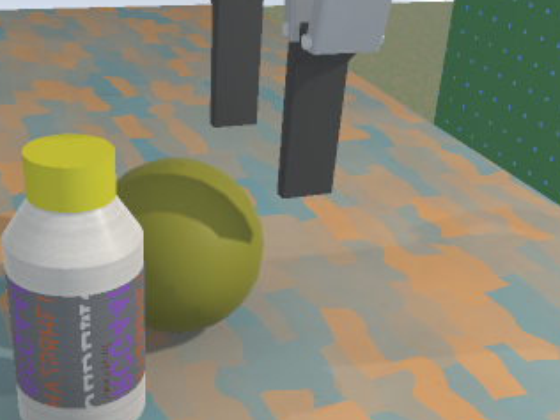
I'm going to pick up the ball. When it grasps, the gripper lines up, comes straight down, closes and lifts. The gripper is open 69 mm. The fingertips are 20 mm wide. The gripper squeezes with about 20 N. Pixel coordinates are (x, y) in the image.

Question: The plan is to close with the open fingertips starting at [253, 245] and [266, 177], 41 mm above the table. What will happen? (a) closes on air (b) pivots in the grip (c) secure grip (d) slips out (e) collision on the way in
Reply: e
